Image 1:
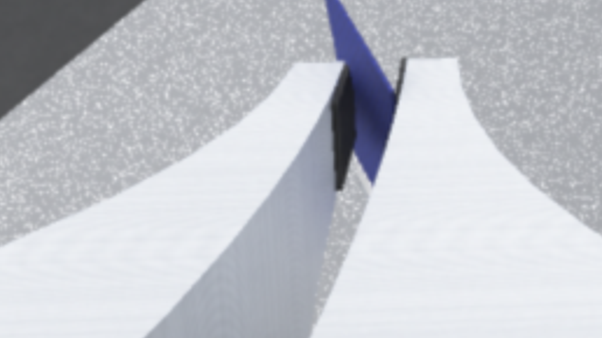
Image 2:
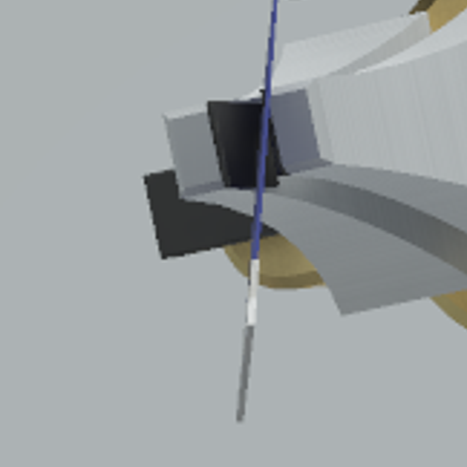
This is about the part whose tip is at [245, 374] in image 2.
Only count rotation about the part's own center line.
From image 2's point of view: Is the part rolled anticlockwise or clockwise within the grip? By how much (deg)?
28° clockwise
